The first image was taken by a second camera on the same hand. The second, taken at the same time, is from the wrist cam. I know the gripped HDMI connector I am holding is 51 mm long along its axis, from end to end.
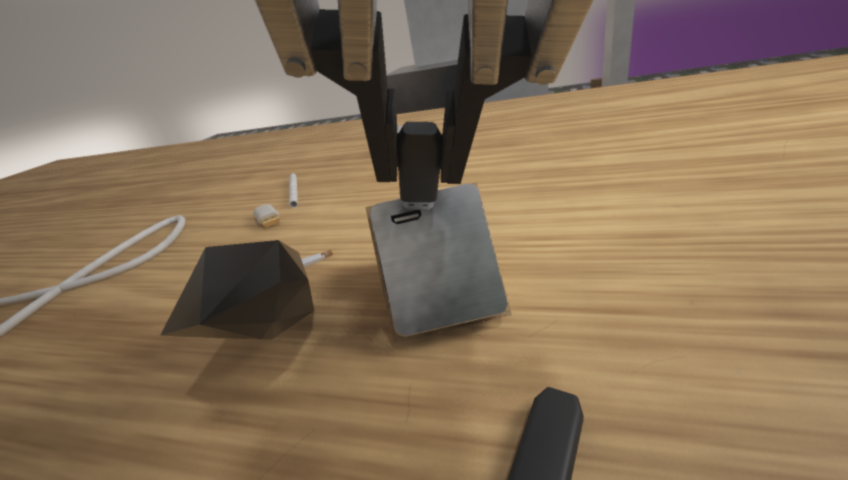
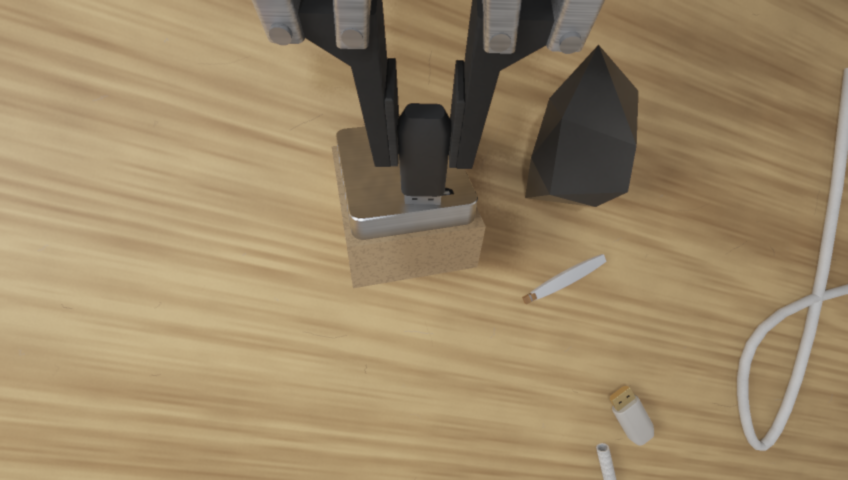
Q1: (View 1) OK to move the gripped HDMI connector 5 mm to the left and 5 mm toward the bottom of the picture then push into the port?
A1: Not yet. Tilt the gripped HDMI connector's back end 17 degrees toward the bottom of the picture, pivoting on its leading end. Twist it 14 degrees anticlockwise, as seen from its back end. Then make that move, and guide it straight in.
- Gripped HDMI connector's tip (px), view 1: (418, 205)
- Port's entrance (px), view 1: (406, 217)
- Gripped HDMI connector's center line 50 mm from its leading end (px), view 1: (420, 129)
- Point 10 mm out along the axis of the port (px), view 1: (405, 212)
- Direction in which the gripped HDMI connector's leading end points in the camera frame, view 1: [-0.03, 0.43, 0.90]
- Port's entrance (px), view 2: (436, 192)
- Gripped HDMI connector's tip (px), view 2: (422, 199)
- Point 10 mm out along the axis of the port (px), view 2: (437, 173)
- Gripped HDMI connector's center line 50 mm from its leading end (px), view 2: (424, 112)
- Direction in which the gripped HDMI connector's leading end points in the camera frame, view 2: [-0.03, 0.43, 0.90]
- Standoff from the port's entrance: 1 mm
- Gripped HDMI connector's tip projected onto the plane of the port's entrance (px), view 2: (422, 201)
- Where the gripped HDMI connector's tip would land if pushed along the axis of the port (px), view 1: (418, 206)
